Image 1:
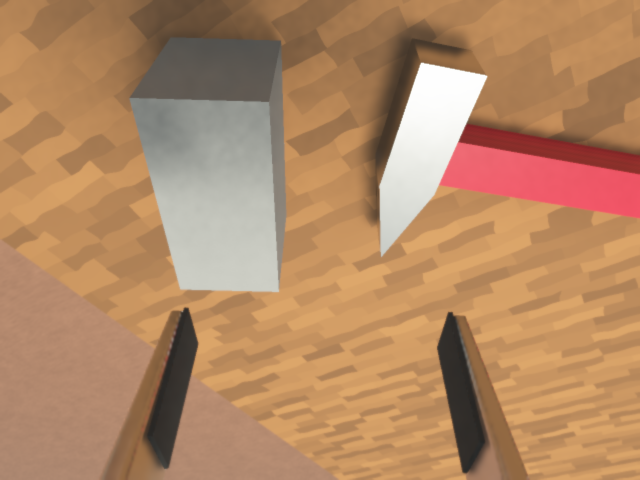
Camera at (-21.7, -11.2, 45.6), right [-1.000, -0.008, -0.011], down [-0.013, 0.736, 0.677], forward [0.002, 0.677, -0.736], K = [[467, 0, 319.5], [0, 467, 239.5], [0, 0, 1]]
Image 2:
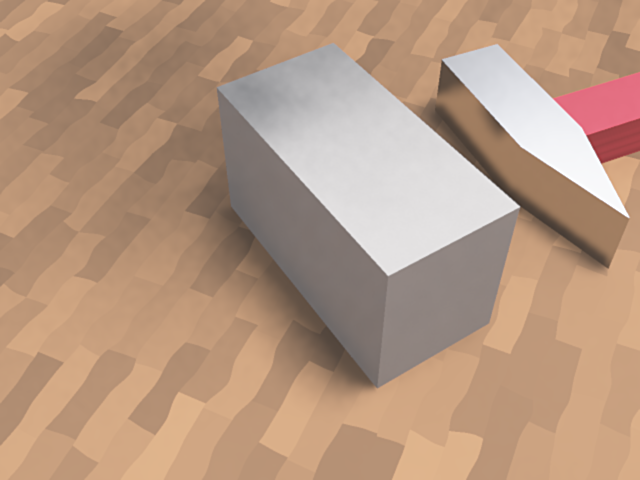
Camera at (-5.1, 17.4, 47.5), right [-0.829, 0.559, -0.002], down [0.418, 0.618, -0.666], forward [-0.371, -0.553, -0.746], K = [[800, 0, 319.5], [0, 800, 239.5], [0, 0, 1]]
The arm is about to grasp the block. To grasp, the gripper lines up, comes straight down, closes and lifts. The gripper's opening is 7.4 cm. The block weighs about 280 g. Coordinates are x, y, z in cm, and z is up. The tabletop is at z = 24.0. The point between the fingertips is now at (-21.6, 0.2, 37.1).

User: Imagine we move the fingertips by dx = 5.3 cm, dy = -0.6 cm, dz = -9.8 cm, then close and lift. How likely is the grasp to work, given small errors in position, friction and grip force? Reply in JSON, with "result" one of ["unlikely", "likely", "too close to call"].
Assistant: {"result": "likely"}

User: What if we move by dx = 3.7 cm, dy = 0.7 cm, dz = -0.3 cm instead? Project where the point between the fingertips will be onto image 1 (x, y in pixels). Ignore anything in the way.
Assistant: (199, 332)

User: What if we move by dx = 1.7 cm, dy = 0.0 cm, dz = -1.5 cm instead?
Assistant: (265, 288)
